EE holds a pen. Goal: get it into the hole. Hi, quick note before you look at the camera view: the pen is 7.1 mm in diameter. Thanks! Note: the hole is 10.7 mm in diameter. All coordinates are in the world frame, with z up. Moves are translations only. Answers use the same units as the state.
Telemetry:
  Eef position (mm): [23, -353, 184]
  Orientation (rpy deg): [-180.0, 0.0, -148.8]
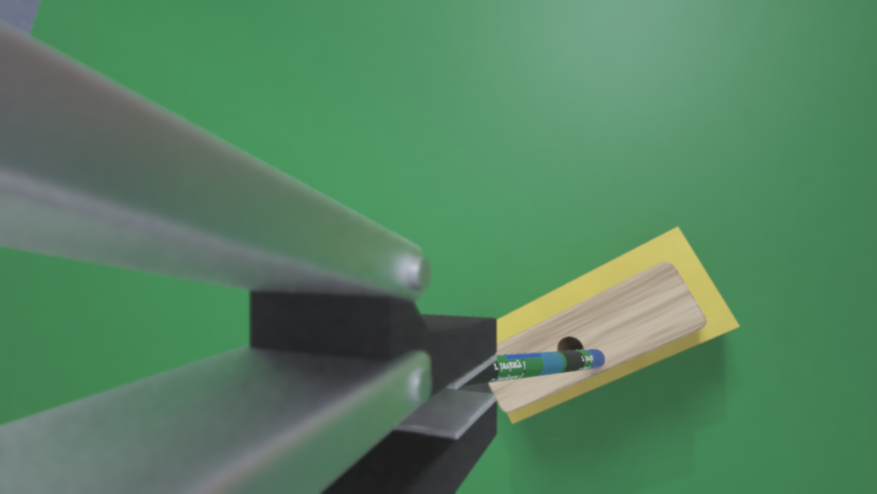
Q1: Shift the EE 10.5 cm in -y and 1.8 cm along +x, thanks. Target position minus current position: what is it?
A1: [18, -105, 0]
